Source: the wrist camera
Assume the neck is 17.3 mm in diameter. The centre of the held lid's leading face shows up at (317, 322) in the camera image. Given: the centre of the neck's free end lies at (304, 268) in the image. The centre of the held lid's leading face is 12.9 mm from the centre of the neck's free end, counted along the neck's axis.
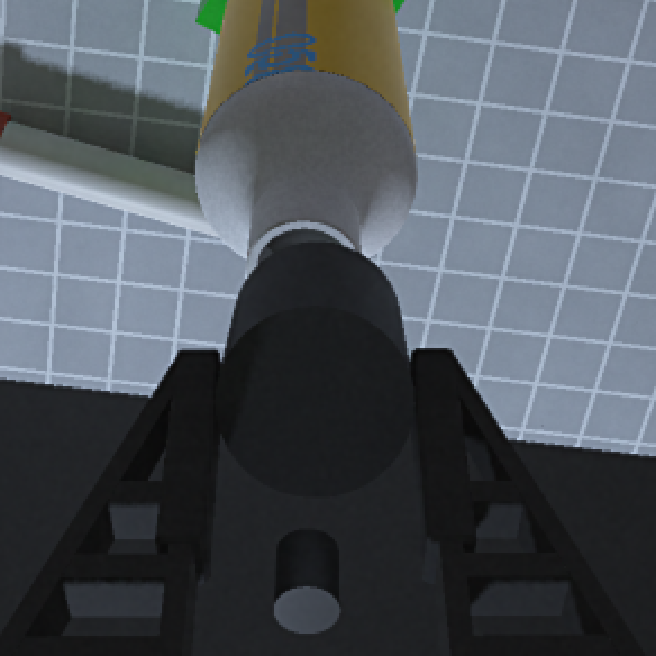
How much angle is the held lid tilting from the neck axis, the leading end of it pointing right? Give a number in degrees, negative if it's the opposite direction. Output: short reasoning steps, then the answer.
Leading end at (317, 322)
20 mm back along its center line: (315, 384)
If it were straight, that would be at (316, 429)
The difference has a component of 2.0 px left
At about 8.24 px/mm, that's 2.0 / 8.24 = 0.2 mm
Its rear end leans asin(0.2 / 20) = 1° that way, so its leading end points right
Answer: 1
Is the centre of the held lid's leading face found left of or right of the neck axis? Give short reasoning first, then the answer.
Leading end at (317, 322), neck at (304, 268)
Gap along the axis ≈ 12.9 mm
Pushed straight on, it lands at (317, 266)
Its miss has a component of 13.3 px right
Scale that way ≈ 6.72 px/mm
Offset = 13.3 / 6.72 = 2.0 mm
Answer: Right
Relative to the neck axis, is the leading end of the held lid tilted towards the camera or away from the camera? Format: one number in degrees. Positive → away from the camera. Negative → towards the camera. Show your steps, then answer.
Leading end at (317, 322)
20 mm back along its center line: (315, 384)
If it were straight, that would be at (316, 429)
The difference has a component of 38.9 px towards the camera
At about 6.42 px/mm, that's 38.9 / 6.42 = 6.1 mm
Its rear end leans asin(6.1 / 20) = 18° that way, so its leading end points away from the camera
Answer: 18
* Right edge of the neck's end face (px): (362, 269)
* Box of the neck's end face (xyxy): [246, 219, 361, 315]
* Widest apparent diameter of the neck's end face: 116 px
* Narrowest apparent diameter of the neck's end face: 95 px
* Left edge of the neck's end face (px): (246, 267)
